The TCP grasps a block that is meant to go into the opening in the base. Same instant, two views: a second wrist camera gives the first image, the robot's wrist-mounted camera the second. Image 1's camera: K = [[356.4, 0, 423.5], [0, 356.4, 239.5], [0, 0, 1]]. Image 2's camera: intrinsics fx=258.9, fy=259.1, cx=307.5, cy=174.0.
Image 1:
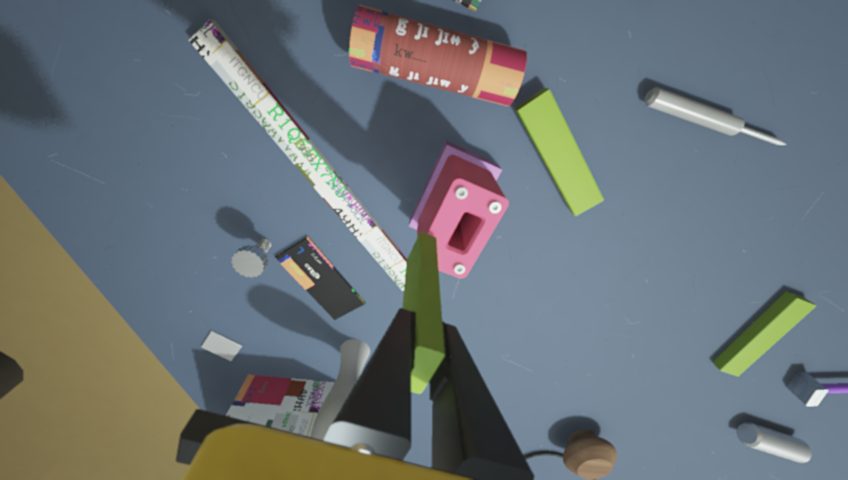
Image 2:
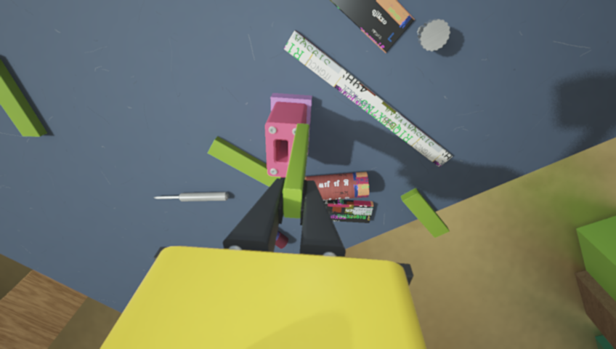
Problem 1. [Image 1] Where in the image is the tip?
(421, 250)

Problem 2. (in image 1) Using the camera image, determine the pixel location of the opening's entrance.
(464, 233)

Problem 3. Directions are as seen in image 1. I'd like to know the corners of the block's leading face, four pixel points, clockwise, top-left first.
(420, 230), (437, 237), (422, 268), (405, 262)

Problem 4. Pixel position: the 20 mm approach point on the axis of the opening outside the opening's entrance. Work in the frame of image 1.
(469, 253)

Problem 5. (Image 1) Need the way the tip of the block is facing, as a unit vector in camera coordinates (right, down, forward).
[0.00, -0.46, 0.89]

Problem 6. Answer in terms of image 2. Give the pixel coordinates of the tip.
(302, 135)

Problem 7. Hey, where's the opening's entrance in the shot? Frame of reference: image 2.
(281, 152)

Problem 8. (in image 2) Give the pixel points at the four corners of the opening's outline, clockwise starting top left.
(275, 140), (288, 141), (287, 163), (275, 162)

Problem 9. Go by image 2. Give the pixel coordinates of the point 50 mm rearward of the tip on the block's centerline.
(296, 174)

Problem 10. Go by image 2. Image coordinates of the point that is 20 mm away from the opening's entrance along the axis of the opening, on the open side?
(277, 166)

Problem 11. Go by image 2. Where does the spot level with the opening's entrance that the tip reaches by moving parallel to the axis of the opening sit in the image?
(302, 134)

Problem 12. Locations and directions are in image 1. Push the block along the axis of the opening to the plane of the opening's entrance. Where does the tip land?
(421, 248)

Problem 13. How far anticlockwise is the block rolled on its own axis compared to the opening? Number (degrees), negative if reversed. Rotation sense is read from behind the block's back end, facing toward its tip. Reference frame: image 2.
+1

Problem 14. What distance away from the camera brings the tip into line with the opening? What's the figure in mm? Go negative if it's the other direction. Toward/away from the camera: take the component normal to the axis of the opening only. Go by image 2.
+18.8

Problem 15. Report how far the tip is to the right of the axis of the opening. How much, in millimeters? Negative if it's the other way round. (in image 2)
+12.9

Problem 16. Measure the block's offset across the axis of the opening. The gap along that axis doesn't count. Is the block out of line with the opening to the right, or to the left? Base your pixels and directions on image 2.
right

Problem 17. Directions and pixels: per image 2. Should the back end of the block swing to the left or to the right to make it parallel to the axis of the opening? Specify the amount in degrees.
0°

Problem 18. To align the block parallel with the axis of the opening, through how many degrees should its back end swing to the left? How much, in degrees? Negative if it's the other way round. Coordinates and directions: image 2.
0
